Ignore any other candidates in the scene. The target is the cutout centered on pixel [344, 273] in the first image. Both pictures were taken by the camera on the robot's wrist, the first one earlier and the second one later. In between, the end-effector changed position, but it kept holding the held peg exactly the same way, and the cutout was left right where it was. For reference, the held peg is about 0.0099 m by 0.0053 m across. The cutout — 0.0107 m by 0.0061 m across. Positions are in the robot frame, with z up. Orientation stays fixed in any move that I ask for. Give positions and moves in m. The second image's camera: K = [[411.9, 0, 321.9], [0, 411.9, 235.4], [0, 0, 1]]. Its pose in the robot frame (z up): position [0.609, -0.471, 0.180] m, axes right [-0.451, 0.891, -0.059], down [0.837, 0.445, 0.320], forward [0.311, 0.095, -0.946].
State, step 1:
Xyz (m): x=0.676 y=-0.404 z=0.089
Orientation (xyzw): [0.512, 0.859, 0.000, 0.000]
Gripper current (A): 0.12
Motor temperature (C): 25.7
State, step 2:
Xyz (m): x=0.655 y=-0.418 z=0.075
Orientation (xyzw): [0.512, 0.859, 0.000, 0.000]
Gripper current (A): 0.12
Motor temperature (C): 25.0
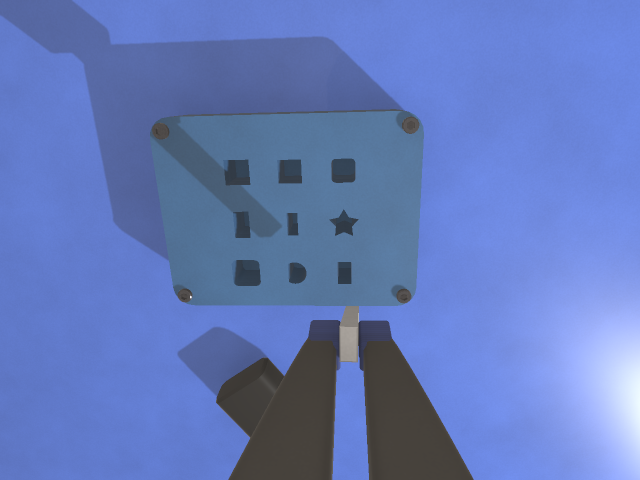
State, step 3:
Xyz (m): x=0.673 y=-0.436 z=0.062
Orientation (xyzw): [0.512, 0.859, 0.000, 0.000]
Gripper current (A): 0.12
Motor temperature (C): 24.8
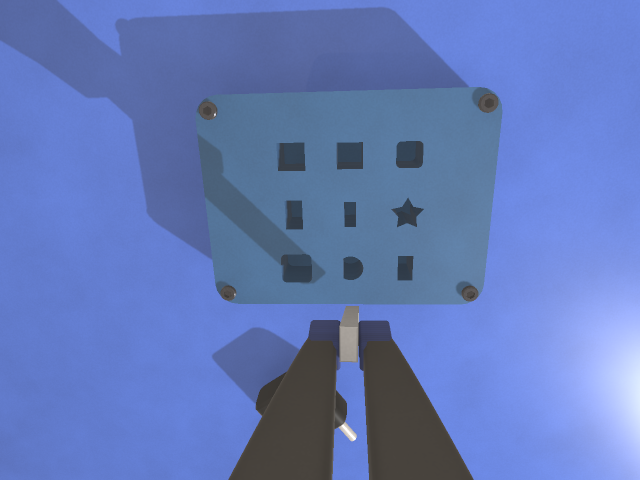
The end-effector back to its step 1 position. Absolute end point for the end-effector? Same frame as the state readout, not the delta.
x=0.676 y=-0.404 z=0.089
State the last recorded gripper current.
0.12 A
